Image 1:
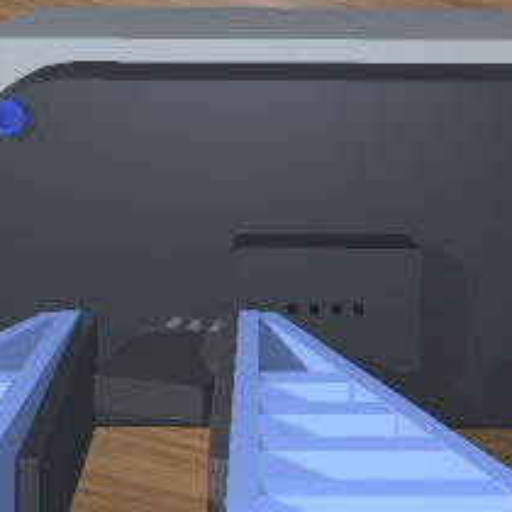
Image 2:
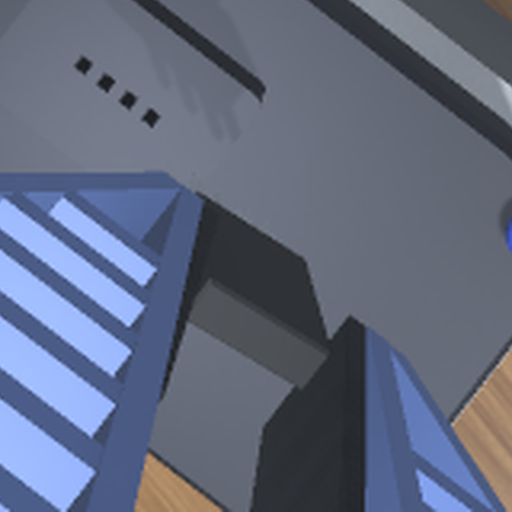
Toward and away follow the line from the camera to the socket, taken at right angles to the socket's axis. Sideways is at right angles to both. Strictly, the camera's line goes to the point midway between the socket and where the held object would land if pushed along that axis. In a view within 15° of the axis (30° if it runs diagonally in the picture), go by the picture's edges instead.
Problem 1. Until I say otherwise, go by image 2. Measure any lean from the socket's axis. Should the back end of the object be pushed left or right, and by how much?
Left, 14.1°
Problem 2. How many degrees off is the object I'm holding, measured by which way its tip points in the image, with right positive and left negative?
-14.1°
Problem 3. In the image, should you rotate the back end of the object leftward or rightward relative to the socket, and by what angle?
Leftward, 14.1°
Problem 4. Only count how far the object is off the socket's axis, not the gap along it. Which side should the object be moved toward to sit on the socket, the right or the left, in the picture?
left
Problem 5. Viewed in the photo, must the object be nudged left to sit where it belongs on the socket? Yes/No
Yes
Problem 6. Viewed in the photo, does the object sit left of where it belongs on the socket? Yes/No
No
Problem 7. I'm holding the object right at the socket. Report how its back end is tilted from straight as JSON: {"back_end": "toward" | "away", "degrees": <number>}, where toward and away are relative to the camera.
{"back_end": "away", "degrees": 3.2}
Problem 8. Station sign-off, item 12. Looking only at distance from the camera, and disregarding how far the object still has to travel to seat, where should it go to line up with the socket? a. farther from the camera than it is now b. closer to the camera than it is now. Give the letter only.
b
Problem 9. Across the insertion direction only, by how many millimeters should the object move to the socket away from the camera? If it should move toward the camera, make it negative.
-3.0 mm
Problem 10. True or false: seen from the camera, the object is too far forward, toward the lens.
False
